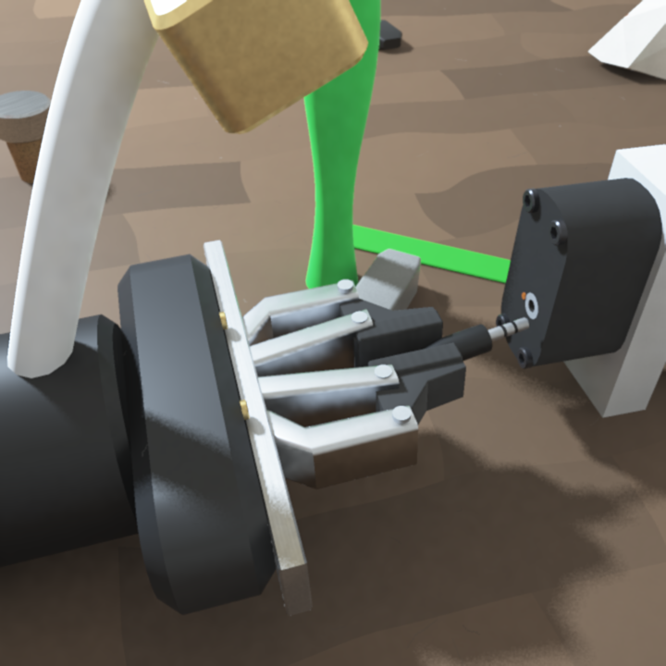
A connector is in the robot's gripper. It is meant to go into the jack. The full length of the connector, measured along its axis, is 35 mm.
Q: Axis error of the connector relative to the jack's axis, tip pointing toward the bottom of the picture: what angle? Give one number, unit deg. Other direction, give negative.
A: -9.6

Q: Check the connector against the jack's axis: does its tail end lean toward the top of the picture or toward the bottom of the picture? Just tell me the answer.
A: Down

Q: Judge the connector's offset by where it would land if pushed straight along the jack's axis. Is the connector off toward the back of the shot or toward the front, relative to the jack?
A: Toward the front

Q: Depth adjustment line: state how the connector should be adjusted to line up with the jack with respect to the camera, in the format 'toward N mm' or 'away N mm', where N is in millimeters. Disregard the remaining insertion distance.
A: away 3.5 mm

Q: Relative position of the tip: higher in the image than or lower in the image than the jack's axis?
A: Lower

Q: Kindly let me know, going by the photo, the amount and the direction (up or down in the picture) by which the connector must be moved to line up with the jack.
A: Up, 4.6 mm

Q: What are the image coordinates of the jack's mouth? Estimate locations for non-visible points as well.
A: (531, 305)

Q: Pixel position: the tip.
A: (527, 322)

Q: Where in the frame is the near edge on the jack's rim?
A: (534, 305)

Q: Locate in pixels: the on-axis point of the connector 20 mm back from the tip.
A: (466, 344)

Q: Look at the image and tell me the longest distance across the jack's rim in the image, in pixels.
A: 13 px

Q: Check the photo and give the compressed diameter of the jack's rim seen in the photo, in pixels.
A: 6 px

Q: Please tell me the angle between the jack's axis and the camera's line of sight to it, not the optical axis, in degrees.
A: 63.6°

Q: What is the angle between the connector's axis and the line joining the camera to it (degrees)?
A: 63.1°

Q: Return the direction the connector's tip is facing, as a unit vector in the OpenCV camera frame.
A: [0.92, -0.31, 0.23]

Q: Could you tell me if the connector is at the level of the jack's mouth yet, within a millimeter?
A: No

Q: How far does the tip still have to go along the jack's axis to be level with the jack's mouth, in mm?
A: 3.9 mm

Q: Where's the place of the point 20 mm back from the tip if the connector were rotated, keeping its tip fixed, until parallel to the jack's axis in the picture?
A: (462, 333)

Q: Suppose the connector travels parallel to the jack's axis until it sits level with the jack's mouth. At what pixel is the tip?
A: (539, 320)
